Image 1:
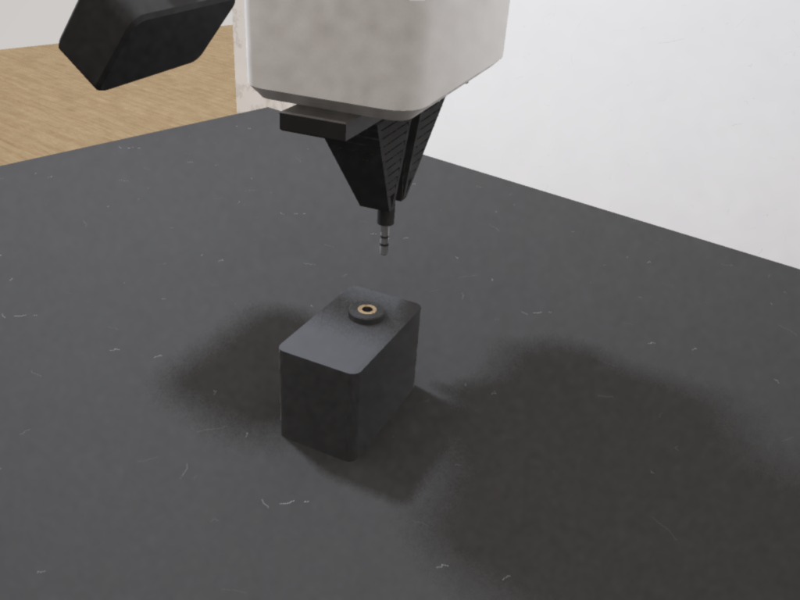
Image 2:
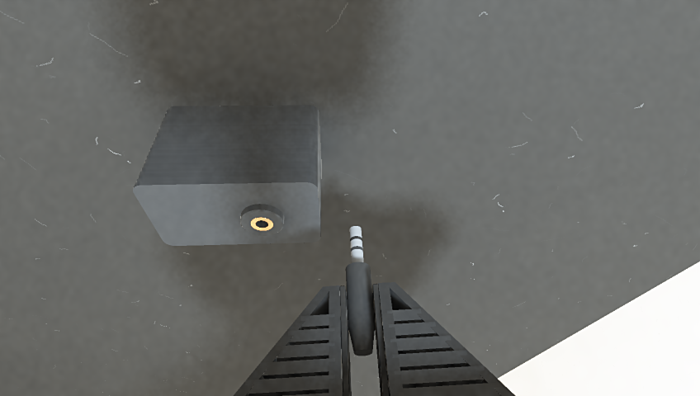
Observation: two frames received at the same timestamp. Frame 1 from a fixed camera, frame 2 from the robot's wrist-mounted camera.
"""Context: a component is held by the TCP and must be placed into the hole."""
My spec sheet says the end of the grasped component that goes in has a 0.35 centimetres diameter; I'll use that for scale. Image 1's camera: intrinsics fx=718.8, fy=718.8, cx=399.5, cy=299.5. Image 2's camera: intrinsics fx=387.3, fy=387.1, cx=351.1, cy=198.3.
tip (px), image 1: (383, 254)
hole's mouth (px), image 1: (367, 309)
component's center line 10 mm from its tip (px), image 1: (384, 231)
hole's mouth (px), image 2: (261, 224)
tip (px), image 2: (355, 227)
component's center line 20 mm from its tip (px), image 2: (359, 287)
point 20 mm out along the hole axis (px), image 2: (254, 278)
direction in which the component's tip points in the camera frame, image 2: [-0.05, -0.76, 0.65]
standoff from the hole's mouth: 9 mm
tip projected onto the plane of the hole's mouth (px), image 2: (353, 205)
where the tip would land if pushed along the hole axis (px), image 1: (382, 272)
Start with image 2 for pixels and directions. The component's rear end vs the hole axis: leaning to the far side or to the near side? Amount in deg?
0.0 degrees
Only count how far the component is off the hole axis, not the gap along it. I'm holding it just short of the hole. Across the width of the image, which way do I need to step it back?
To the left.
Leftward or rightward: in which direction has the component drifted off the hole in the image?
Rightward
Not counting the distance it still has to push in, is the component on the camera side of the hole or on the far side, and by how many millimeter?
On the camera side, 11 mm.
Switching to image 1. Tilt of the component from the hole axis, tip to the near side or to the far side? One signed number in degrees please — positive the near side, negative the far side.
0.0
